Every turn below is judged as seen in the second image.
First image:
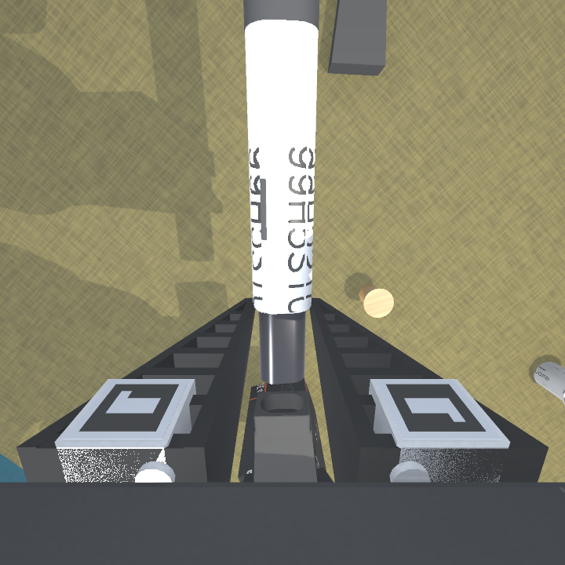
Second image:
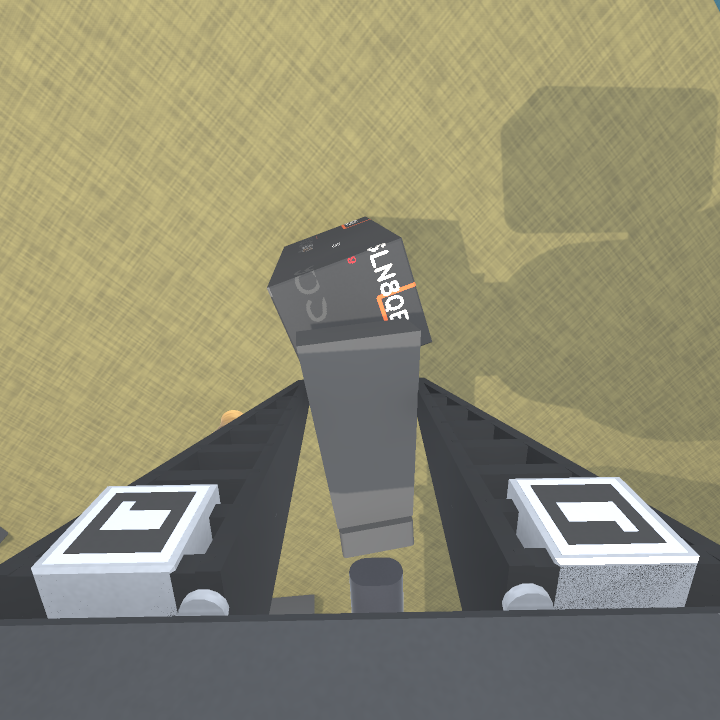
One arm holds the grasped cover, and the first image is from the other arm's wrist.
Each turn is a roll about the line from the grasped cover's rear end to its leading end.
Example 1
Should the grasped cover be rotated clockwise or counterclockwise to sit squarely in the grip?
clockwise
